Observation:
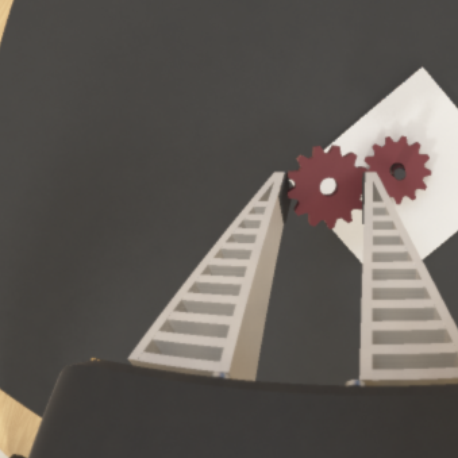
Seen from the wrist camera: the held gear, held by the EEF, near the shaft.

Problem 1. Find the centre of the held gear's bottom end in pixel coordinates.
(326, 185)
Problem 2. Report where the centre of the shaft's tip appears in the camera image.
(399, 174)
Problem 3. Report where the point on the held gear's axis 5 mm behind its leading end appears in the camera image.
(328, 186)
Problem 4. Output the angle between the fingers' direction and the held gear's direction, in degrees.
33.9°
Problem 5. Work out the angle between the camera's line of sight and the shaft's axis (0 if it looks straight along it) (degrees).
6.3°
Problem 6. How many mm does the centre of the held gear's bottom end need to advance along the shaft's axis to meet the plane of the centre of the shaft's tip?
Unclear from nearly end-on: probably 1 to 23 mm. A look from the side would help.
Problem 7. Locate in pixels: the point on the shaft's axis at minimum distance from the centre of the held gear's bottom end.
(401, 176)
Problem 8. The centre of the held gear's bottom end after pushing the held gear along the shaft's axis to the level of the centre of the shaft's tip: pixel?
(329, 182)
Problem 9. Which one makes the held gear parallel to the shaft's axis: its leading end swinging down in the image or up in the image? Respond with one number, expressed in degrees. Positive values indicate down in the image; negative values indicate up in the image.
0.0
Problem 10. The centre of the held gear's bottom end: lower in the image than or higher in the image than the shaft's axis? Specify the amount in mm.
lower, 3.9 mm
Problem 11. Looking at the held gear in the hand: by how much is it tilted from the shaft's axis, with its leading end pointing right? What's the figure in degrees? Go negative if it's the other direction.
-14.8
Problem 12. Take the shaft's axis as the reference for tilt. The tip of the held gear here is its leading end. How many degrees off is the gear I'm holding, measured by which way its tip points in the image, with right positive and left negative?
-14.8°
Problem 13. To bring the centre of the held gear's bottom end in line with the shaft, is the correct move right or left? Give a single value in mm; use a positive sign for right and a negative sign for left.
33.9
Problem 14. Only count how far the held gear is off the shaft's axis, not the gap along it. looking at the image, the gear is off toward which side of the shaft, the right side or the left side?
the left side
